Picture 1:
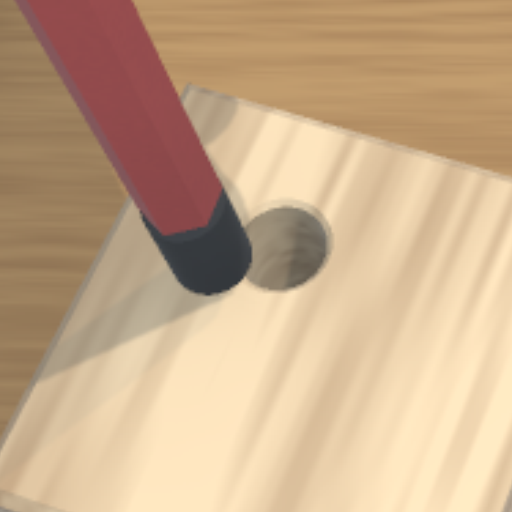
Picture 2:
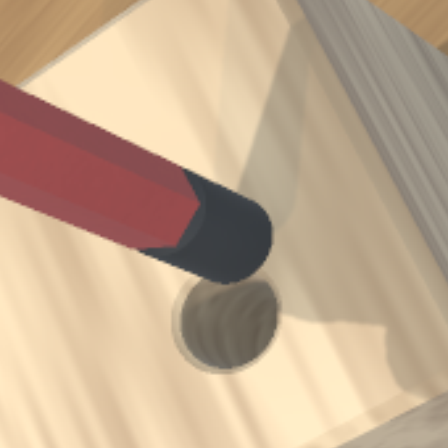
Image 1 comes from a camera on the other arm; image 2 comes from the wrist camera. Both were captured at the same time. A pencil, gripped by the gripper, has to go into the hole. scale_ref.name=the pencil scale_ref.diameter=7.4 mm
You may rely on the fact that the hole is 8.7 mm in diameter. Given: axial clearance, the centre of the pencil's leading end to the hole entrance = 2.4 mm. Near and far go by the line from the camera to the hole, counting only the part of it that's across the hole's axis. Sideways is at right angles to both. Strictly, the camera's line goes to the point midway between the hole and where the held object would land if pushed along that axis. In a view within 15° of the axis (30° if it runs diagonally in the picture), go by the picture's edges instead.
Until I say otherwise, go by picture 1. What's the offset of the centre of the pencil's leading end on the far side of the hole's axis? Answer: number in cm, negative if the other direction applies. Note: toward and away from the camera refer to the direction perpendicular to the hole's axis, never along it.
0.0
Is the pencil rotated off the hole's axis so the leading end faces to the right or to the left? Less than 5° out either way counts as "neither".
neither
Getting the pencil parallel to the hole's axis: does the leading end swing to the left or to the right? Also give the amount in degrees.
left, 1°
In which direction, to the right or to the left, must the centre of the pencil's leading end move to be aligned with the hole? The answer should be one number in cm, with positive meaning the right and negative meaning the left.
0.6
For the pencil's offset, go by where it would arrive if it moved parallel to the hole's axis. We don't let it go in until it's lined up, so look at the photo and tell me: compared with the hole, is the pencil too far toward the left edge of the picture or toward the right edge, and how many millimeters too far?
Toward the left edge, 6 mm
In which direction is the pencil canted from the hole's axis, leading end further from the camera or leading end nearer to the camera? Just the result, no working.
further
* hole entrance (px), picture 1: (280, 245)
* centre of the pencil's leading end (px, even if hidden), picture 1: (214, 262)
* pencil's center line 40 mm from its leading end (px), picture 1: (97, 43)
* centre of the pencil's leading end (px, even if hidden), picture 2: (235, 242)
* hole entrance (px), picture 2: (225, 316)
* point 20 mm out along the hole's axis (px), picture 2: (113, 277)
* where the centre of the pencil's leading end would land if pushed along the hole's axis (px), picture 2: (247, 247)
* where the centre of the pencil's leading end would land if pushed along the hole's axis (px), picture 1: (219, 273)
